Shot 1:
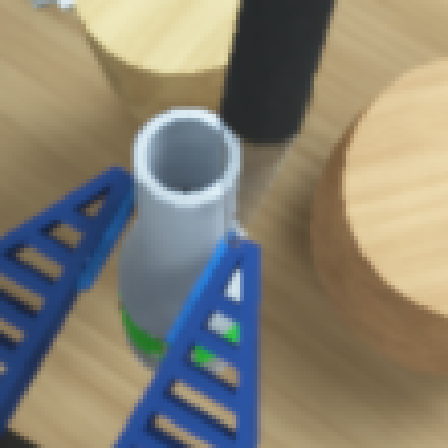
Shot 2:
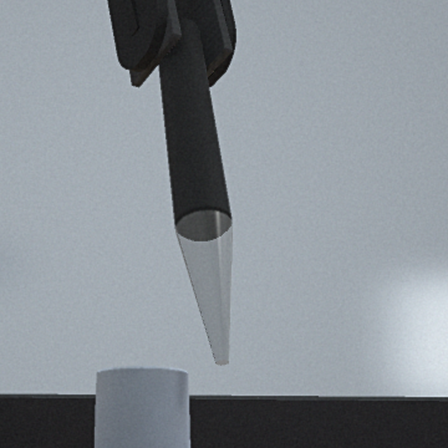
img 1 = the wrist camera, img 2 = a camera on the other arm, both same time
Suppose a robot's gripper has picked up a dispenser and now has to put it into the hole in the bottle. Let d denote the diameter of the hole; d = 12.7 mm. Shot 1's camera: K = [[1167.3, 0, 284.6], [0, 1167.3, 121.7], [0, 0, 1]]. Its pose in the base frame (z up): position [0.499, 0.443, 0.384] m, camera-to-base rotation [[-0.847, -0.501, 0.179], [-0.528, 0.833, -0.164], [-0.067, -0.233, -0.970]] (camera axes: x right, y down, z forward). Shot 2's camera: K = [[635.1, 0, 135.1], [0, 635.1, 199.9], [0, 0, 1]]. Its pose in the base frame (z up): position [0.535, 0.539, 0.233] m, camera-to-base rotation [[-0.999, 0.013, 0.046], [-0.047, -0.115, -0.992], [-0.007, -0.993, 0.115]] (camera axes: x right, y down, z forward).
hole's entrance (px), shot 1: (187, 155)
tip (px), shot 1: (232, 242)
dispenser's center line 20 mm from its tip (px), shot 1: (252, 152)
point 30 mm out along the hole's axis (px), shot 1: (188, 53)
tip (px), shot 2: (222, 362)
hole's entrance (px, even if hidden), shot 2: (142, 371)
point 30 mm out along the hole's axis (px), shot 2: (142, 210)
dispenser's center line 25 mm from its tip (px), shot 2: (205, 235)
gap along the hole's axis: 0.4 mm
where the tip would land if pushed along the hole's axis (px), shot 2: (222, 365)
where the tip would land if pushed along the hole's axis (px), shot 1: (231, 243)
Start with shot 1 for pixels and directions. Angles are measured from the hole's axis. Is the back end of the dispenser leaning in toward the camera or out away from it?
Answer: away
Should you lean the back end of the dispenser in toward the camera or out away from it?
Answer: toward
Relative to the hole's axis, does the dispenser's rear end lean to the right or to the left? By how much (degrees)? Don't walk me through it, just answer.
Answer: right, 5 degrees
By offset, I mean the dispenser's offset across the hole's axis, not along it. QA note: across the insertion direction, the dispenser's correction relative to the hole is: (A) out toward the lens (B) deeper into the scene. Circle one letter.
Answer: B
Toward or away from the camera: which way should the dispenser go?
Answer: Away from the camera
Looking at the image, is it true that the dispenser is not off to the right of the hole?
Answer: No
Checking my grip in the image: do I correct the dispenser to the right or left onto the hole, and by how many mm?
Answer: Left, 7.2 mm
